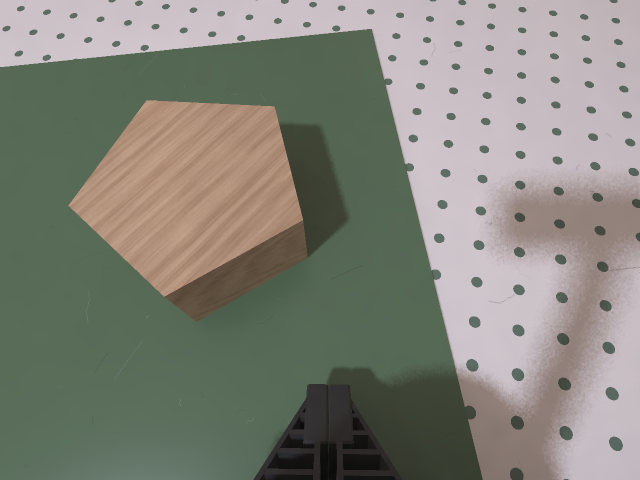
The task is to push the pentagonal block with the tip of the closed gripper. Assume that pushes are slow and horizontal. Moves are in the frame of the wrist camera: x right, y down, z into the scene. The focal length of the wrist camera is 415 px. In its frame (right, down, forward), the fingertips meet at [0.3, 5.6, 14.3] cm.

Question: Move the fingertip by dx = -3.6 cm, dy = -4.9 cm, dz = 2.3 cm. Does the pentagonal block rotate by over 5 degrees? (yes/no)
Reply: no

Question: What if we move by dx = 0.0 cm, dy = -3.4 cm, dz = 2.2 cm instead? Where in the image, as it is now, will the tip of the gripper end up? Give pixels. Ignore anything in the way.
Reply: [327, 295]

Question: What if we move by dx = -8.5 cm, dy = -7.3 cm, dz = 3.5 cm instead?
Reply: [130, 199]

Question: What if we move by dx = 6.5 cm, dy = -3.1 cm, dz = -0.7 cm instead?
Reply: [527, 315]

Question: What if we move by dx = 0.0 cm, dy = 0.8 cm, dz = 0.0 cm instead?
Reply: [328, 424]
